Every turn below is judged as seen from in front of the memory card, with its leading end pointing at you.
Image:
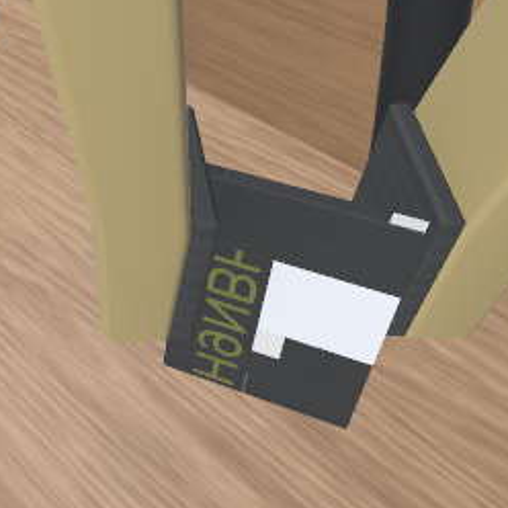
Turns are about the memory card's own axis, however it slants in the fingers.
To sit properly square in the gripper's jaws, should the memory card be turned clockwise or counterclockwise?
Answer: Clockwise
